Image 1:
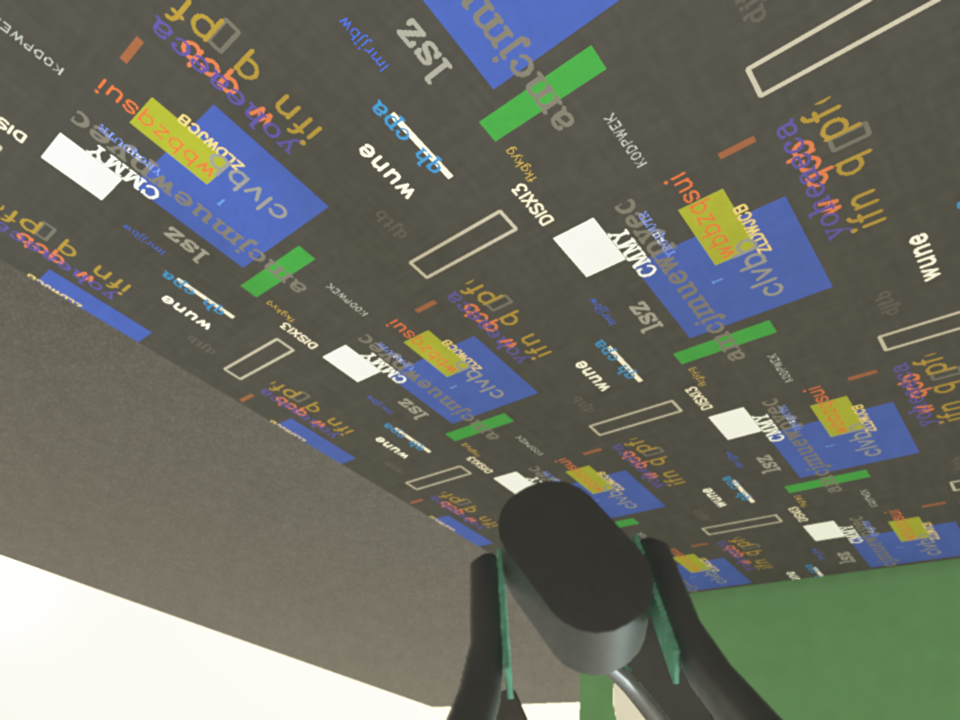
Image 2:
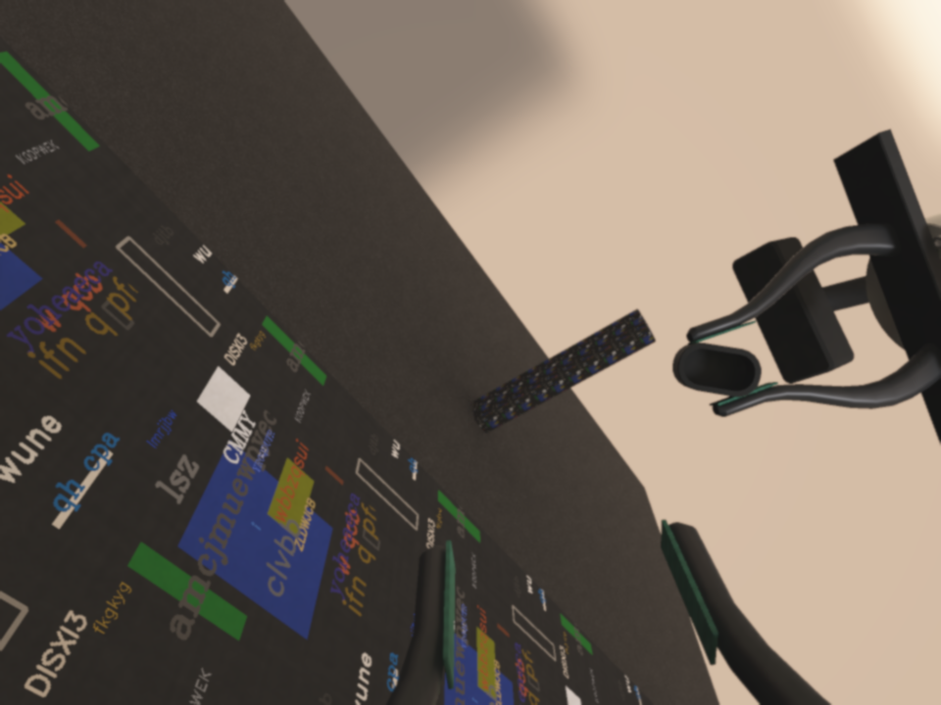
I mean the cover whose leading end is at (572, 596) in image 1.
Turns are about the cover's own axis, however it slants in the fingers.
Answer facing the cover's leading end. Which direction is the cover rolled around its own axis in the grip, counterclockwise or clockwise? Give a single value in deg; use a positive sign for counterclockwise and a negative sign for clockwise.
-29
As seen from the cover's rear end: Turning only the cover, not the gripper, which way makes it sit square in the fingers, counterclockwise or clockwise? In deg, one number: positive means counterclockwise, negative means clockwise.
-29
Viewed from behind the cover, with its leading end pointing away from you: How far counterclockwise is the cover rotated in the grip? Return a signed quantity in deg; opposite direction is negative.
29
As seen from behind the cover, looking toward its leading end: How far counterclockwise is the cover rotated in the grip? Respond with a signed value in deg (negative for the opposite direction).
29
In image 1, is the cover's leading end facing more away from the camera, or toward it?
Away
